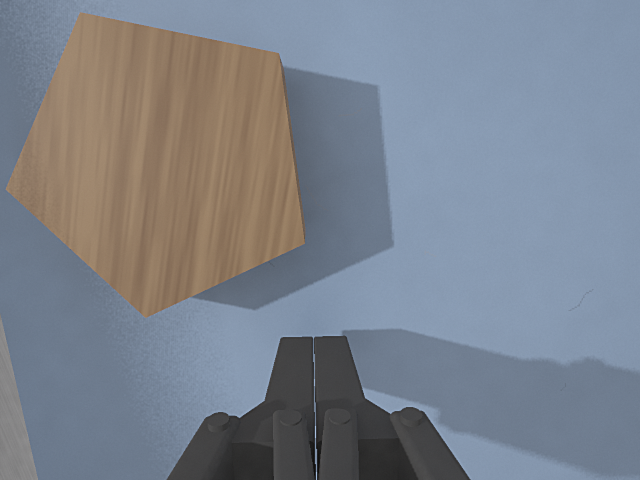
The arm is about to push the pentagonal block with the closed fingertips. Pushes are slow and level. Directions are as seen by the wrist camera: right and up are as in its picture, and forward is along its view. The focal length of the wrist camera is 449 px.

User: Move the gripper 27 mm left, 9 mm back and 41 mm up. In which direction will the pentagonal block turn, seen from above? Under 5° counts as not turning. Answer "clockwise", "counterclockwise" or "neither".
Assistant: neither
